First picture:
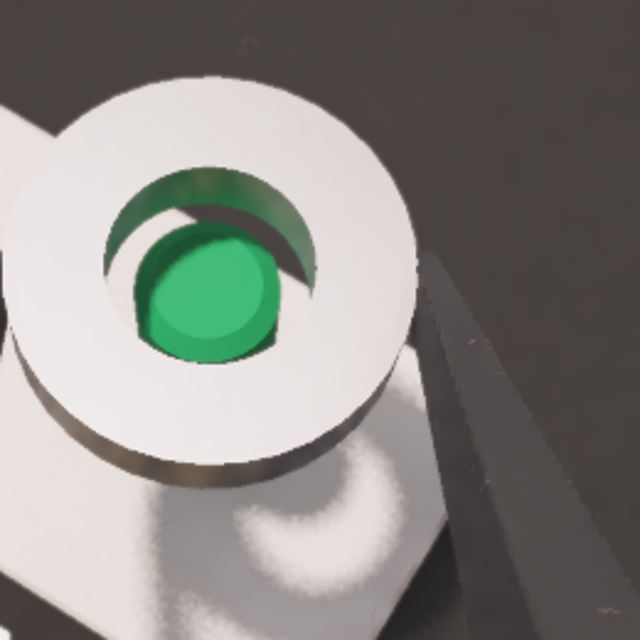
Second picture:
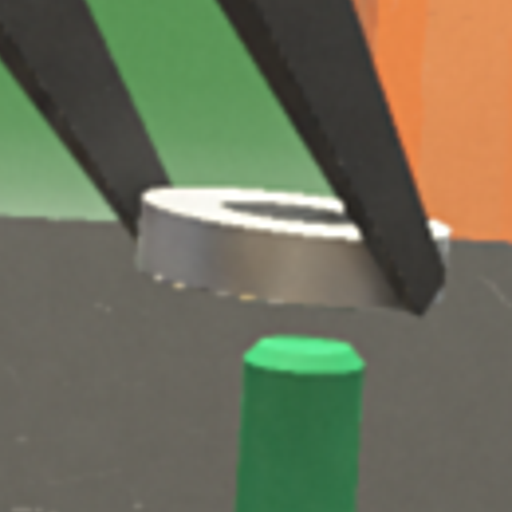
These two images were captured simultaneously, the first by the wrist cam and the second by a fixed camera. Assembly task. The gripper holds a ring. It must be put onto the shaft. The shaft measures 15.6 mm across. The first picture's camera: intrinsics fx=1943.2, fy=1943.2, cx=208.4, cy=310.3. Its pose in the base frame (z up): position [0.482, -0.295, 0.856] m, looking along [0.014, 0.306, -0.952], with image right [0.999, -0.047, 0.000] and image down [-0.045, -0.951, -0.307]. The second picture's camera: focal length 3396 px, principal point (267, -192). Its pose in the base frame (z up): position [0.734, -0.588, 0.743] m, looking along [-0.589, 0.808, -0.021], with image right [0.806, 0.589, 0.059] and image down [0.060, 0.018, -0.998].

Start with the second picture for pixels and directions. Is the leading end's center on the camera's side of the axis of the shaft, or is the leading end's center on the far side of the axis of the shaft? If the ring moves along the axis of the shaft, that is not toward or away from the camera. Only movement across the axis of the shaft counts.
Camera's side
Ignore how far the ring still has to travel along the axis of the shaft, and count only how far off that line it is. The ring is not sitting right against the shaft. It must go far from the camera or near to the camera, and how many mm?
Far from the camera, by 3.3 mm.
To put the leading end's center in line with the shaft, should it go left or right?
Right
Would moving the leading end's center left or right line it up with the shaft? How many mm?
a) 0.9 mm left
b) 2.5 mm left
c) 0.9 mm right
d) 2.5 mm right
d
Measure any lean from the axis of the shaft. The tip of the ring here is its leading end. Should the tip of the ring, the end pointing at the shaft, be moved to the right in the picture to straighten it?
Yes
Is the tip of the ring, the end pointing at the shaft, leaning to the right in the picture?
No
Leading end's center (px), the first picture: (207, 297)
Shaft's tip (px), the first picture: (207, 284)
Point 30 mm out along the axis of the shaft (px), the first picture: (207, 177)
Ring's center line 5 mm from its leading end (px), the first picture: (209, 278)
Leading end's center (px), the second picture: (288, 282)
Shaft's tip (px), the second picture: (305, 345)
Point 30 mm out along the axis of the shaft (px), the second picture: (318, 112)
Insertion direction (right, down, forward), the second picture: [-0.06, 1.00, 0.02]
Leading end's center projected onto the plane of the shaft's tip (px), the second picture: (285, 348)
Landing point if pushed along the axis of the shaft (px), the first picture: (207, 323)
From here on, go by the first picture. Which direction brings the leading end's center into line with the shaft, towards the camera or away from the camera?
Away
